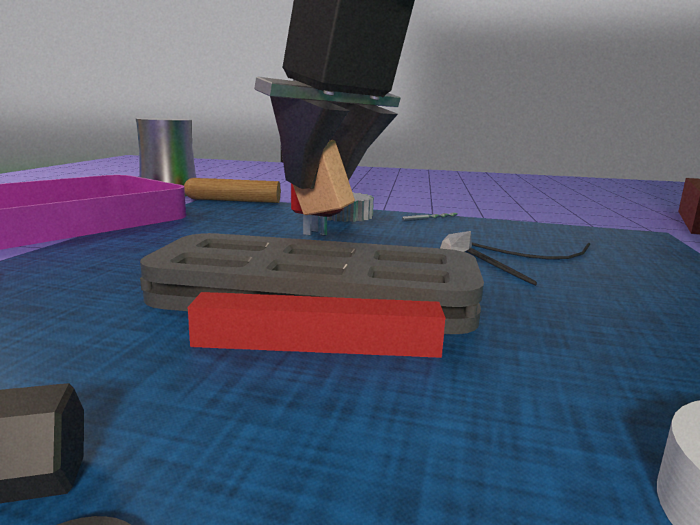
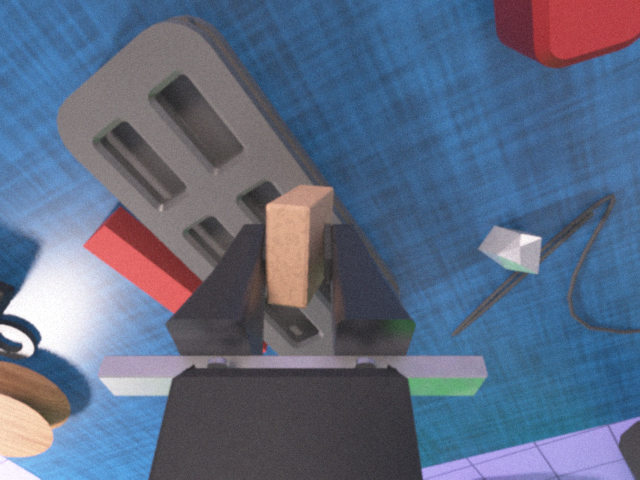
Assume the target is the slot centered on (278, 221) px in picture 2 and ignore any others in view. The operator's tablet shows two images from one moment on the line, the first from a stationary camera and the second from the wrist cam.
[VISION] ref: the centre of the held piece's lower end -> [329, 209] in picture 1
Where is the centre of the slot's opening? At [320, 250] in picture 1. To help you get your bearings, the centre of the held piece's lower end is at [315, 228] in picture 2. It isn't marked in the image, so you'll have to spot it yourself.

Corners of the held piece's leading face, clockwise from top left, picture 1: [305, 215], [318, 209], [353, 202], [341, 208]
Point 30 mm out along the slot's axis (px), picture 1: [320, 194]
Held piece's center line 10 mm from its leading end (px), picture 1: [323, 191]
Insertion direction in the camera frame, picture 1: [-0.03, 0.96, 0.29]
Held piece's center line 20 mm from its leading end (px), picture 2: [300, 243]
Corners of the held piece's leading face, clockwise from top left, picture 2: [302, 187], [331, 189], [327, 267], [300, 263]
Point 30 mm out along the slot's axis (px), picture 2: [270, 264]
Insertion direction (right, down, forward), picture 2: [0.03, -0.56, 0.83]
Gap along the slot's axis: 19 mm
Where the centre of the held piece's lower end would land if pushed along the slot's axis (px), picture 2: [316, 202]
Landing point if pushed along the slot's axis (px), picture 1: [328, 242]

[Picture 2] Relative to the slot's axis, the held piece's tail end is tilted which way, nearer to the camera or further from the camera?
Nearer

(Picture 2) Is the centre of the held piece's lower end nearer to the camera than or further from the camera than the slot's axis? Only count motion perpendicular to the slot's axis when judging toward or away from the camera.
Nearer

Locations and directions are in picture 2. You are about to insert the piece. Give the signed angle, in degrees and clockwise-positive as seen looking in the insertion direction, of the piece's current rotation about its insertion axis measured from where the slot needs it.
+34°

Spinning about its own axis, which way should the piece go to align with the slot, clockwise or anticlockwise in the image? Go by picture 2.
It should go anticlockwise.

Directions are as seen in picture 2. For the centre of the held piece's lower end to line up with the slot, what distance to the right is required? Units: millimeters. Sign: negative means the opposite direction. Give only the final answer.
-14

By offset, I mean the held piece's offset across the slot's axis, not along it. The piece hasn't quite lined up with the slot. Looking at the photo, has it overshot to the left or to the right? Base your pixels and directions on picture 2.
It has overshot to the right.
